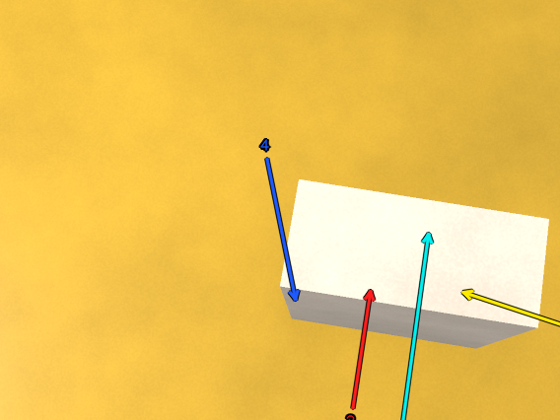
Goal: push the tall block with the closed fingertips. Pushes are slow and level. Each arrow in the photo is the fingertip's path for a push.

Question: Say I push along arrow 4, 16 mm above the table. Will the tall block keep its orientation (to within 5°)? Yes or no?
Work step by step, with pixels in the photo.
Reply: The push goes from [267, 158] to [295, 299].
In the photo, it goes mostly down.
The center of mass is at [400, 276]. Projected to the push's height, it's at [393, 287].
The push's line passes left of the center of mass.
Pushing down, left of the center of mass, turns it counterclockwise.
Answer: No
